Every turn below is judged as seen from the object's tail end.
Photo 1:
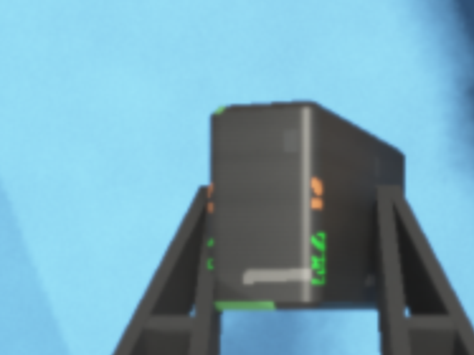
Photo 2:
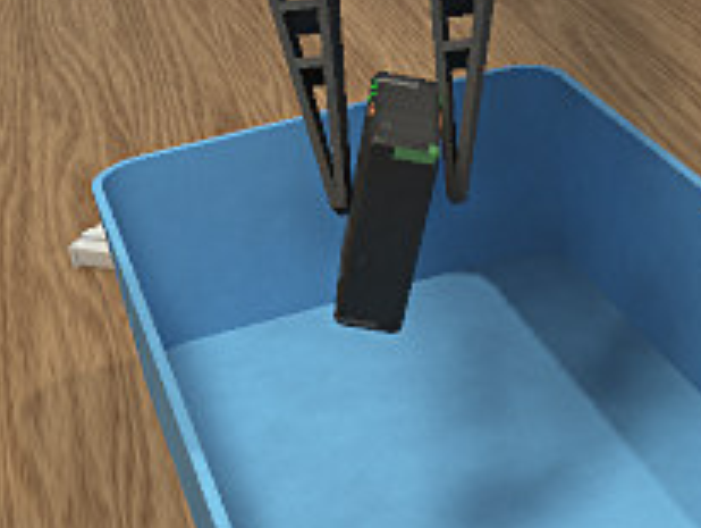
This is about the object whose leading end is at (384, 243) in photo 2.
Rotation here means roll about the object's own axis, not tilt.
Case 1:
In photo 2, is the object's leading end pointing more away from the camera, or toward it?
toward
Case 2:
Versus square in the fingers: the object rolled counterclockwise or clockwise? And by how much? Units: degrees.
counterclockwise, 19 degrees
